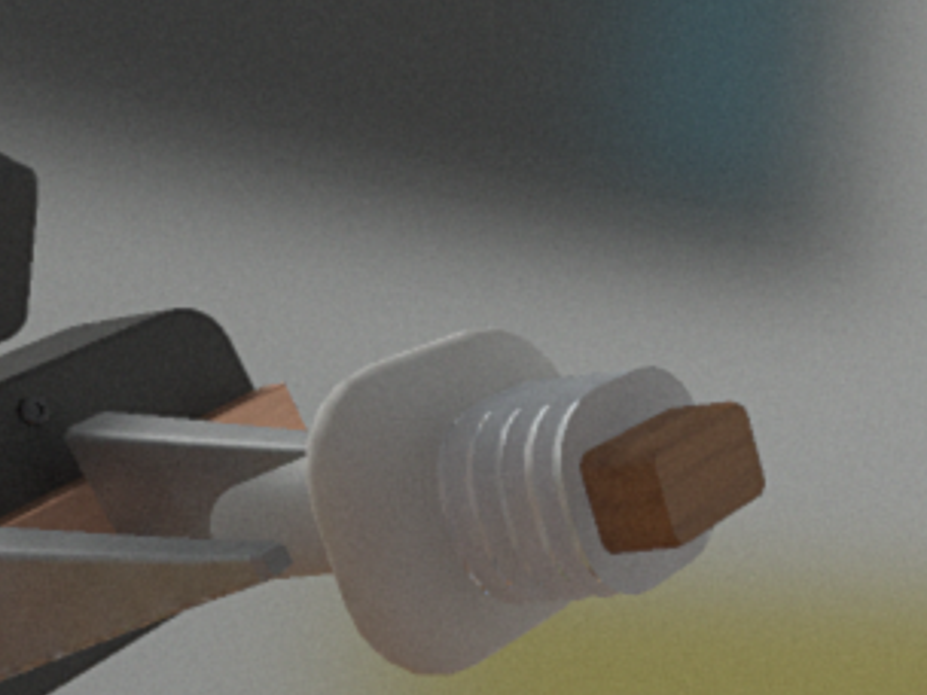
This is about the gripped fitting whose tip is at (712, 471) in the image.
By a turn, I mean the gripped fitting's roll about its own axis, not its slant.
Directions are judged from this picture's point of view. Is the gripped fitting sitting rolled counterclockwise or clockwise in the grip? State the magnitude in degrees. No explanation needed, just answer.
clockwise, 7°
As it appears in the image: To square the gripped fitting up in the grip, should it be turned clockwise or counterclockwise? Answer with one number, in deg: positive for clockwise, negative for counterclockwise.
-7
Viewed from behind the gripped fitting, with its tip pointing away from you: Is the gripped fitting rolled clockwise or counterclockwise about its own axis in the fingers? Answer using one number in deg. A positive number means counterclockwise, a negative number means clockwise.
7
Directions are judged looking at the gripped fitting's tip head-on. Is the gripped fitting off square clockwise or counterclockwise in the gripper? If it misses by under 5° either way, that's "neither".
clockwise
